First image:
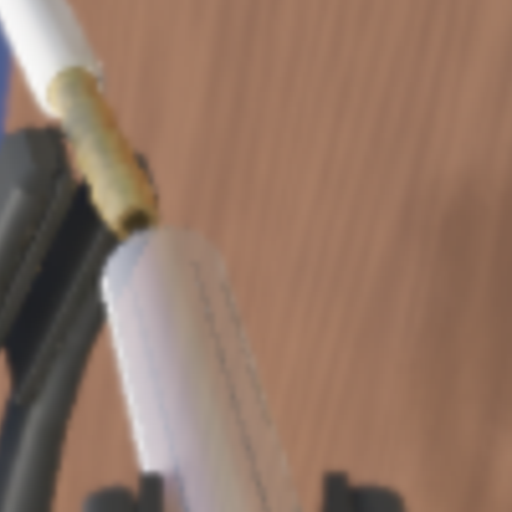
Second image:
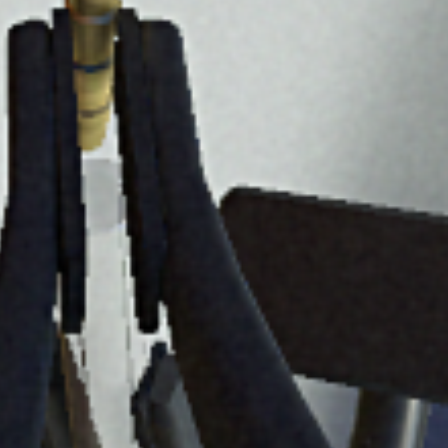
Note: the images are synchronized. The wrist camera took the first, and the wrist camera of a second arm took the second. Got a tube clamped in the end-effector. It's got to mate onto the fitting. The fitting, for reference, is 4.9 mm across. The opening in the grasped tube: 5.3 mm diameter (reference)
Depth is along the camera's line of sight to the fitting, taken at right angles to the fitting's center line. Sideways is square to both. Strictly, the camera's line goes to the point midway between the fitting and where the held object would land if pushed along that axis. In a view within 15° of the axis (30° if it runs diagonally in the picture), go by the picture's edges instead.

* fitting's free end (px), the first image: (137, 223)
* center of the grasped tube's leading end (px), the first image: (163, 276)
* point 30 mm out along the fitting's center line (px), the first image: (242, 439)
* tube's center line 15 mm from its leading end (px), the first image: (195, 394)
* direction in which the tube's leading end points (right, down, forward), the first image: [-0.15, -0.59, 0.79]
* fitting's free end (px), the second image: (83, 135)
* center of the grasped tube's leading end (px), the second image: (93, 193)
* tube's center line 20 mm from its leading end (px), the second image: (103, 315)
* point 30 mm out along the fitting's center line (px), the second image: (72, 313)
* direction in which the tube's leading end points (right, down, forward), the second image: [-0.08, -0.75, -0.65]
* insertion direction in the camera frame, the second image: [0.01, -0.71, -0.70]
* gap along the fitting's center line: 11 mm
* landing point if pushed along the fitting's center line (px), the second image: (98, 121)
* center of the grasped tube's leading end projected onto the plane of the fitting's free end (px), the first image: (128, 204)
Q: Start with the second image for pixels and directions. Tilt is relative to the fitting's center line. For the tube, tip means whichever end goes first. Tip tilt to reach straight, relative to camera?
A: 3° toward the camera.
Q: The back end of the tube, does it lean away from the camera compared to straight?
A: No
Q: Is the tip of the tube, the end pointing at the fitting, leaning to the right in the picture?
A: No
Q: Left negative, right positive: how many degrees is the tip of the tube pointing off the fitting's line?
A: -5°
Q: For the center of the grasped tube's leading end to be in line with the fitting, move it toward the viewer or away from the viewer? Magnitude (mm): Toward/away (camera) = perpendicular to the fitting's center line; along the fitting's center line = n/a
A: toward, 2 mm
